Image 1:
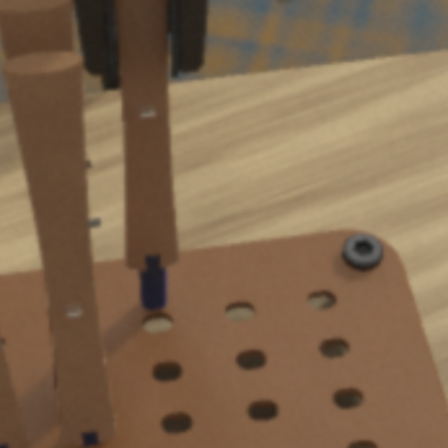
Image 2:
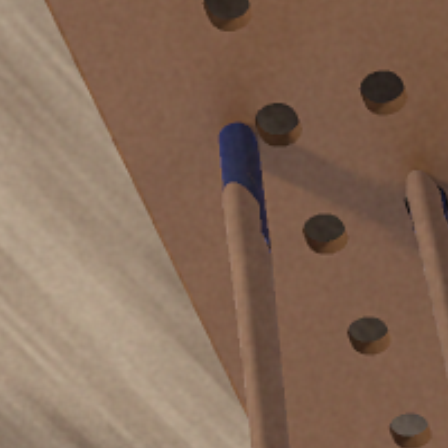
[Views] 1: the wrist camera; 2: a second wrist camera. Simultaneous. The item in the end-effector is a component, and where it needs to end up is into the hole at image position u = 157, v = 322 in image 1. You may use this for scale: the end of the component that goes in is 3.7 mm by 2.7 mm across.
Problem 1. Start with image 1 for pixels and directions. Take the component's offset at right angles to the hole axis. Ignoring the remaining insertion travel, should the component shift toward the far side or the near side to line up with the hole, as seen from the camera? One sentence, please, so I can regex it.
It should shift toward the near side.

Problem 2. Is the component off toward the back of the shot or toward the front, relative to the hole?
Toward the back

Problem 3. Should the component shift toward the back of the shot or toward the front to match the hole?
Toward the front
